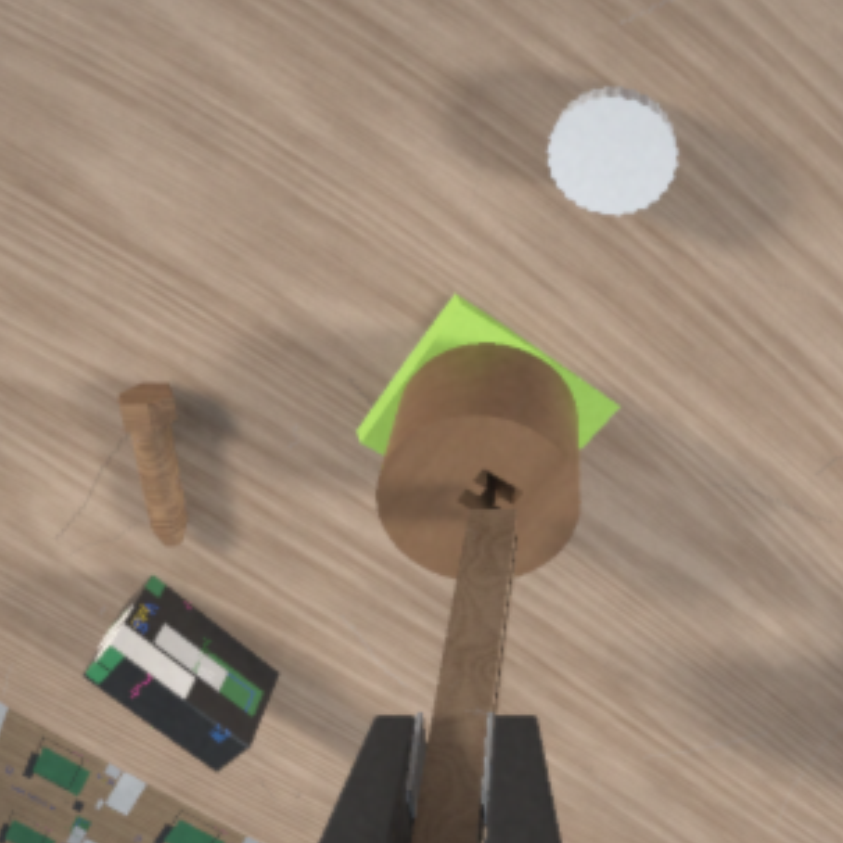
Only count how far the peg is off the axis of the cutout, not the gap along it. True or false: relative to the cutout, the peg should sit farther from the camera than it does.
False
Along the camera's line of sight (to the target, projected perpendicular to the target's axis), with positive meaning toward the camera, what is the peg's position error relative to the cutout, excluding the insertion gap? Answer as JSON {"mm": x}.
{"mm": -2}
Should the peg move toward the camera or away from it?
toward
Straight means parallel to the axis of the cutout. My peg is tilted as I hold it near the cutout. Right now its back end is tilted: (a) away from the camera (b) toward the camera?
a
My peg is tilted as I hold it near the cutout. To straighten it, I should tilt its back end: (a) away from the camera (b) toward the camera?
b
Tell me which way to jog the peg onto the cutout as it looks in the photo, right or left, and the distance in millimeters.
Left, 1 millimeter
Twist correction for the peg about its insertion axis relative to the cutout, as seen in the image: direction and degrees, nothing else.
clockwise 36.4°
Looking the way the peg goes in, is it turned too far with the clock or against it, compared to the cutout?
Against it
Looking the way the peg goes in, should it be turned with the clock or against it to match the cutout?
With it
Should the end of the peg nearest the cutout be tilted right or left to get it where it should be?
left
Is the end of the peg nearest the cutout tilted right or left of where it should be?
right
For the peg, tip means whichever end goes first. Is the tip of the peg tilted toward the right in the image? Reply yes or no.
yes
